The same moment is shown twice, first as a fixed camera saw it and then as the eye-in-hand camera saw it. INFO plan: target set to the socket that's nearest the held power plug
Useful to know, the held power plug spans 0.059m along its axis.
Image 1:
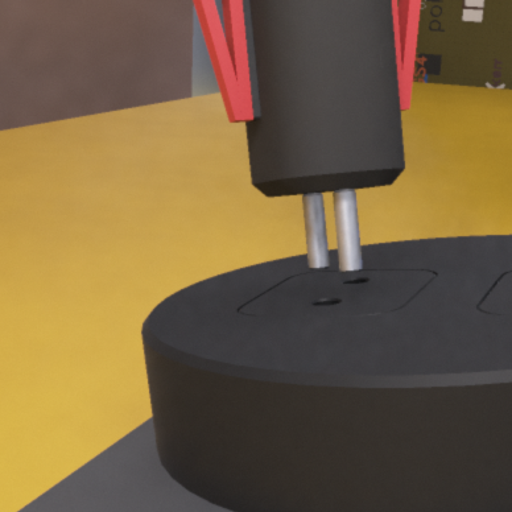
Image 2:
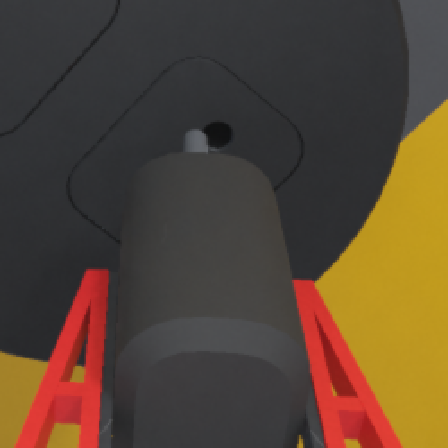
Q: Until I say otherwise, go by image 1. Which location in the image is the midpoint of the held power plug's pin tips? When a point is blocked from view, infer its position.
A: (334, 270)
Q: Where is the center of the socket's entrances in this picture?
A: (341, 290)
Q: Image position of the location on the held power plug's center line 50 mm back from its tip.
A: (310, 11)
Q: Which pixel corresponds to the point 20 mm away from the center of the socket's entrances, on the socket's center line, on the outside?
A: (333, 190)
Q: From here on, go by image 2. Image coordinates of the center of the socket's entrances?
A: (183, 170)
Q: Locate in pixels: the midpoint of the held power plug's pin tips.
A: (190, 181)
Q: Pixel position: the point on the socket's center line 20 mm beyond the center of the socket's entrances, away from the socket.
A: (192, 222)
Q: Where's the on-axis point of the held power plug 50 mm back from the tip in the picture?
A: (204, 384)
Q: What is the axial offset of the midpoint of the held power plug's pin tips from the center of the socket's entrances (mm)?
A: 4 mm
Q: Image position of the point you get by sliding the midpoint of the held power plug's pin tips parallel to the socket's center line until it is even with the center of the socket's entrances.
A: (189, 170)
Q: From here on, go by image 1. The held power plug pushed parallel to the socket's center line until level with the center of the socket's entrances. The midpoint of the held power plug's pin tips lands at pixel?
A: (336, 291)
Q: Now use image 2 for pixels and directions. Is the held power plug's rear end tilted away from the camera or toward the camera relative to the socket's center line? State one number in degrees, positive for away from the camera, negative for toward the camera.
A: 6
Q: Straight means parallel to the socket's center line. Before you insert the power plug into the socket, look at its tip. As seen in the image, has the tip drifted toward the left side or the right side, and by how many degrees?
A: The right side, 3 degrees
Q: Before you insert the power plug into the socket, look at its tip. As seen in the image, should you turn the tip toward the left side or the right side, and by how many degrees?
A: The left side, 3 degrees
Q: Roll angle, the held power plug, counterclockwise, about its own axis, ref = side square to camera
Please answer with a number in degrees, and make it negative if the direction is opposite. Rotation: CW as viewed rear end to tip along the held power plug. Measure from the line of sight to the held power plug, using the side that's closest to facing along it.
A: -8
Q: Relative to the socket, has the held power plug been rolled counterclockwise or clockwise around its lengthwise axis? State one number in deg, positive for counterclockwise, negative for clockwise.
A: 39
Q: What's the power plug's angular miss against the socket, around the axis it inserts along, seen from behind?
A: 39 degrees counterclockwise
